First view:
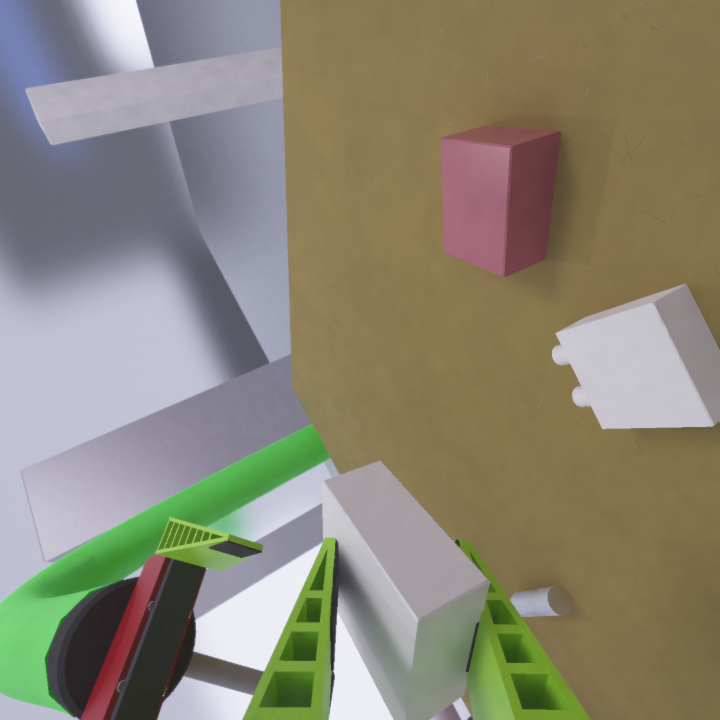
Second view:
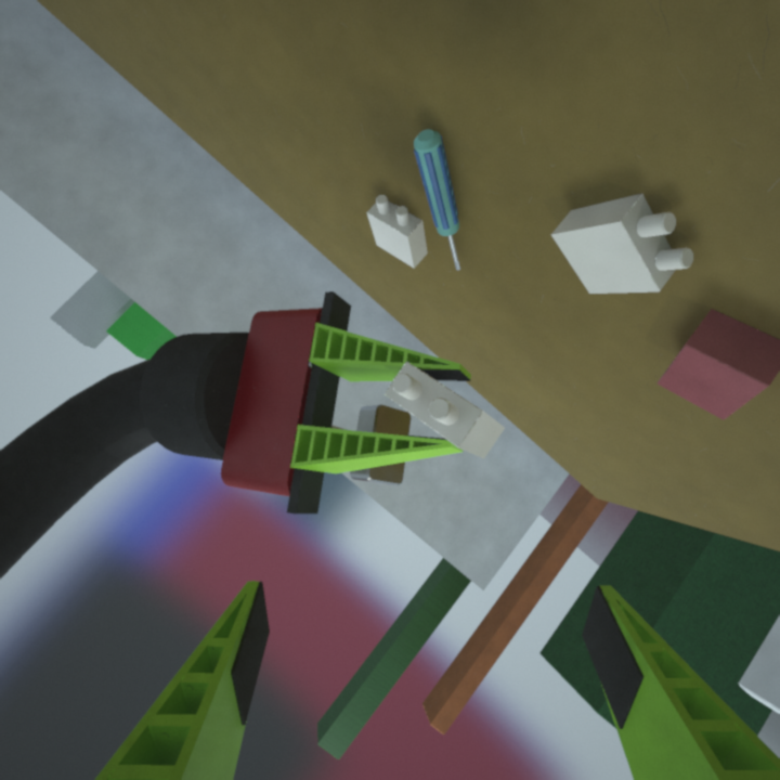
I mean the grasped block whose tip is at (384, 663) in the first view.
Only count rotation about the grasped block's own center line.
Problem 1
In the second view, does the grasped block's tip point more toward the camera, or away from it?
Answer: toward
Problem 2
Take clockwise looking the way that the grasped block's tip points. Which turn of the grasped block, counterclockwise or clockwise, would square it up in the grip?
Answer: clockwise
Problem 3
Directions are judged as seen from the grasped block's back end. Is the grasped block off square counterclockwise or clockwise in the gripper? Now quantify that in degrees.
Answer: counterclockwise, 29.2°
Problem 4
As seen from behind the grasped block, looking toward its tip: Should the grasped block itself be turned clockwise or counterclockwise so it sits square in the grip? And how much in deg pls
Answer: clockwise, 29.2°
